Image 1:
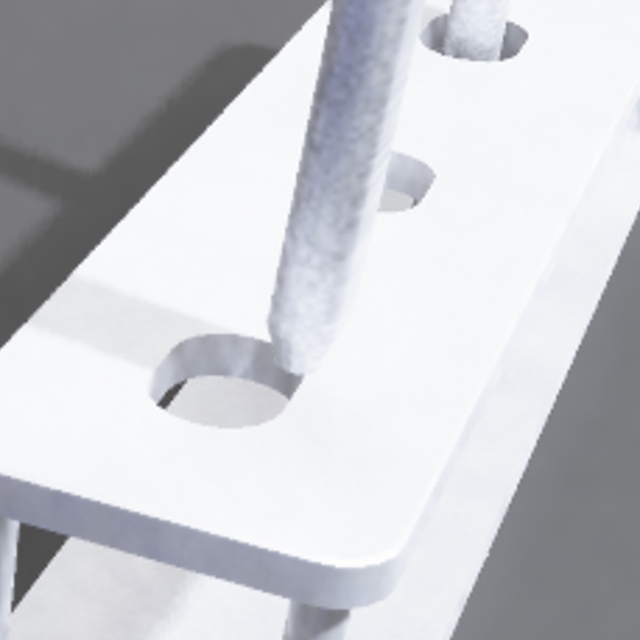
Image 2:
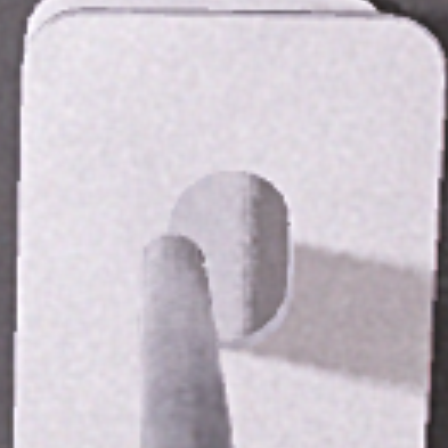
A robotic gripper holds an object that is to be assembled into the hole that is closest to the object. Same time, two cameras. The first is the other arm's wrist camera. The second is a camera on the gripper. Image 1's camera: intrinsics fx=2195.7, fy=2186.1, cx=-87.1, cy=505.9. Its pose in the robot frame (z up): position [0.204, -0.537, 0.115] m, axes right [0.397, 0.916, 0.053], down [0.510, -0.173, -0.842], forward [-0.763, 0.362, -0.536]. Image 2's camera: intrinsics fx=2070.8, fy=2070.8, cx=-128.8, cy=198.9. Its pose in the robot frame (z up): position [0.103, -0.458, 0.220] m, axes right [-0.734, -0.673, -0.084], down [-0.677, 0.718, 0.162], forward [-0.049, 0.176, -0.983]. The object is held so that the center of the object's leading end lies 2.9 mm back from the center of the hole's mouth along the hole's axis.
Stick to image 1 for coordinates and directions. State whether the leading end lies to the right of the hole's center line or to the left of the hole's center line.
Right

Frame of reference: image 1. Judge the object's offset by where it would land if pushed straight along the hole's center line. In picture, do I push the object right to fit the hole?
No

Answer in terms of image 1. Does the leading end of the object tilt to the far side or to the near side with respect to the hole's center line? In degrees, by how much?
Near side, 2°

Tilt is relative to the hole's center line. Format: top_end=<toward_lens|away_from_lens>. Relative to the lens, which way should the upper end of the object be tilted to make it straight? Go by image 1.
top_end=toward_lens
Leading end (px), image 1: (301, 357)
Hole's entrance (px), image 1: (226, 379)
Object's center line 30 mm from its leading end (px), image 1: (375, 19)
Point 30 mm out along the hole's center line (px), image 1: (275, 49)
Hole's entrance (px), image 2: (230, 261)
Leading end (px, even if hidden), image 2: (170, 284)
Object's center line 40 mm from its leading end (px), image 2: (181, 415)
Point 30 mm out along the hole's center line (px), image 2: (262, 331)
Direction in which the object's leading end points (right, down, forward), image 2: [0.12, -0.21, 0.97]
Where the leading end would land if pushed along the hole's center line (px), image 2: (168, 278)
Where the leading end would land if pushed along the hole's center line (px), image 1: (296, 386)
